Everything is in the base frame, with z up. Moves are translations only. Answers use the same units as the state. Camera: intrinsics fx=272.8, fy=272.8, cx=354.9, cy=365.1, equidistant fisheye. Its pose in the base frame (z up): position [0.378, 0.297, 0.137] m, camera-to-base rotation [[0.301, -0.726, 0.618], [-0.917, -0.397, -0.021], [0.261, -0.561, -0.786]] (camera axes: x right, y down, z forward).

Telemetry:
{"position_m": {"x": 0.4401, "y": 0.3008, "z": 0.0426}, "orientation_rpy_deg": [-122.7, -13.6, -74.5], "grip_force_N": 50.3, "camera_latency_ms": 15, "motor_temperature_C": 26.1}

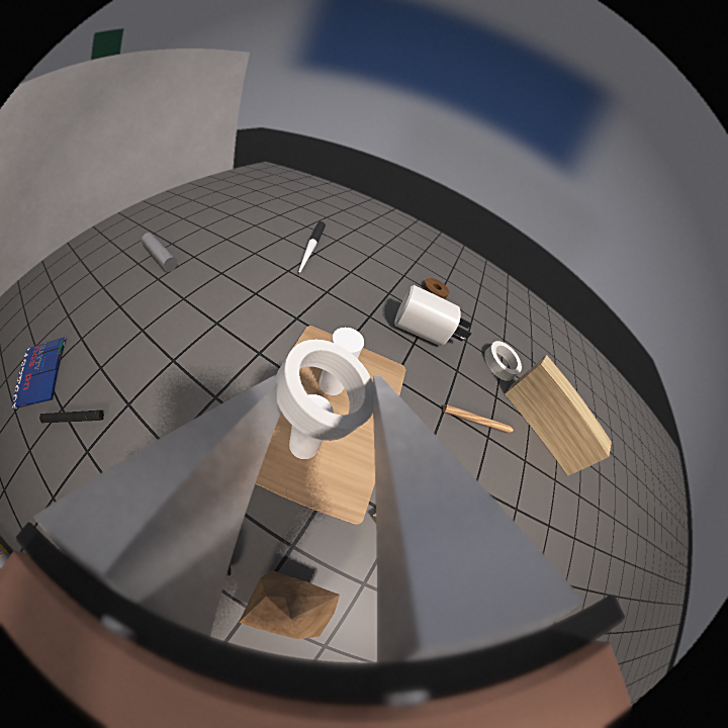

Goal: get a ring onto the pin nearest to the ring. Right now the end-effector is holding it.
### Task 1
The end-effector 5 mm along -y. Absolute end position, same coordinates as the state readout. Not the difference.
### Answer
{"x": 0.4401, "y": 0.2958, "z": 0.0426}
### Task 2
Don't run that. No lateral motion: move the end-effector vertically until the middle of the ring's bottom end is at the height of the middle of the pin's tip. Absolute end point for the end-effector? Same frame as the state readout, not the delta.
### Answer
{"x": 0.4401, "y": 0.3008, "z": 0.0345}
